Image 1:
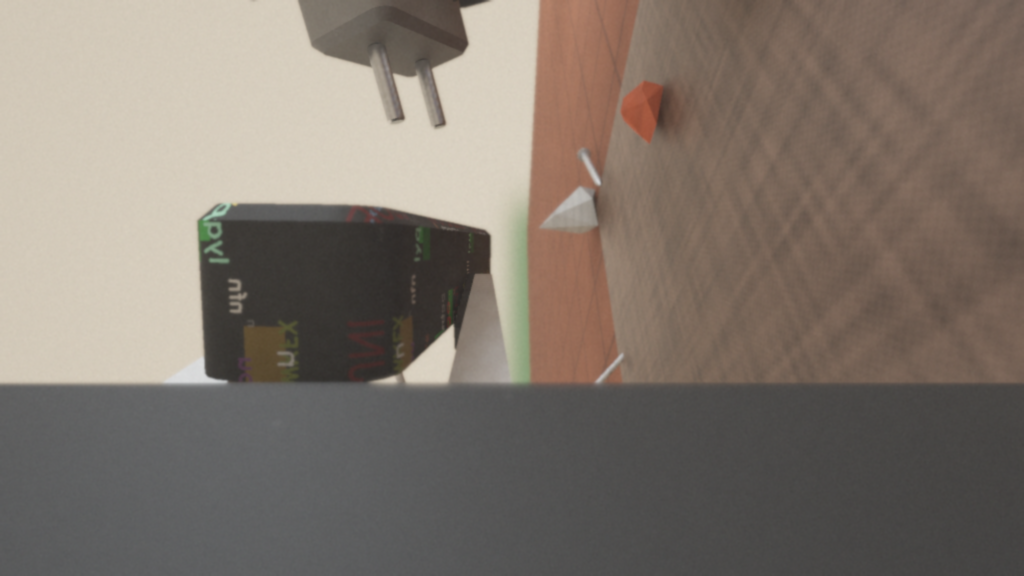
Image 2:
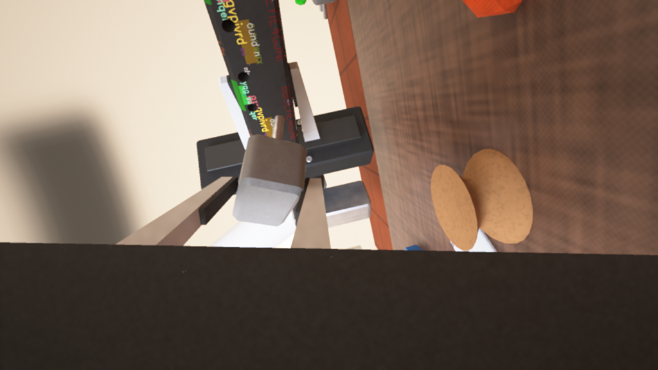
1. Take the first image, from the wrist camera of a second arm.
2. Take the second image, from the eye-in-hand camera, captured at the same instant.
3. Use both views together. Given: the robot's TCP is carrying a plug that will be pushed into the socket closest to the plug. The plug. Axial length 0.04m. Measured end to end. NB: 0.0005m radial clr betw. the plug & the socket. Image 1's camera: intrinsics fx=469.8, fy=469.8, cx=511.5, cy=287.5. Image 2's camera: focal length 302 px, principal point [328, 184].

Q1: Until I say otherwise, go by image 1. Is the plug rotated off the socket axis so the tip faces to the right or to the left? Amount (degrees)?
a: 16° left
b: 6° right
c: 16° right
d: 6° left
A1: c
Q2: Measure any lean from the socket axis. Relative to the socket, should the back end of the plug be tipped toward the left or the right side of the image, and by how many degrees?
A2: Toward the right side, 16 degrees
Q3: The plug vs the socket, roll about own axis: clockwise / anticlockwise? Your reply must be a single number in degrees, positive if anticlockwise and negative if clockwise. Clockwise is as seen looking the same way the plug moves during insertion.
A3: -21
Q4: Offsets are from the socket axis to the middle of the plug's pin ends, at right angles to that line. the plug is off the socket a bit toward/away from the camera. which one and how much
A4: toward, 6.3 mm
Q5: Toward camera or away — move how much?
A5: 6.3 mm away from the camera.
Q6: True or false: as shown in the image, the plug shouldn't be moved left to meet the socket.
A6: False
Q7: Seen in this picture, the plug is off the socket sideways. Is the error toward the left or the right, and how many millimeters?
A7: Toward the right, 7.9 mm
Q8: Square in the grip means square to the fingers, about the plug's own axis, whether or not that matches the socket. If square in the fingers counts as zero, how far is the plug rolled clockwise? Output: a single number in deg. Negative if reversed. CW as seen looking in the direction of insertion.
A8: 21
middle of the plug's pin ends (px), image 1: [419, 125]
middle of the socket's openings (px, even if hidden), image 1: [389, 222]
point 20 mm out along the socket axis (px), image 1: [388, 146]
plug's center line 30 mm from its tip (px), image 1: [386, 1]
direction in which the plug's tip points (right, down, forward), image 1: [0.25, 0.96, 0.15]
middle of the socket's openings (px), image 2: [248, 93]
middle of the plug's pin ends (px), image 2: [275, 130]
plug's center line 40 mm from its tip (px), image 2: [264, 208]
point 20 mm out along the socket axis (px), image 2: [252, 121]
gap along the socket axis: 24.7 mm
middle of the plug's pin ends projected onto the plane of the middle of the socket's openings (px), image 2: [268, 96]
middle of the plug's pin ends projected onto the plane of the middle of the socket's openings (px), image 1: [420, 222]
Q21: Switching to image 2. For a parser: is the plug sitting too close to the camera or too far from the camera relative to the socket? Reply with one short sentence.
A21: It is too far from the camera.
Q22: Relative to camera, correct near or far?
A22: Near
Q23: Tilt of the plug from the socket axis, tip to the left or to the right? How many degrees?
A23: right, 15°
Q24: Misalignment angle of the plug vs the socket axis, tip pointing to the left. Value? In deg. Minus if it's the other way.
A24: -15
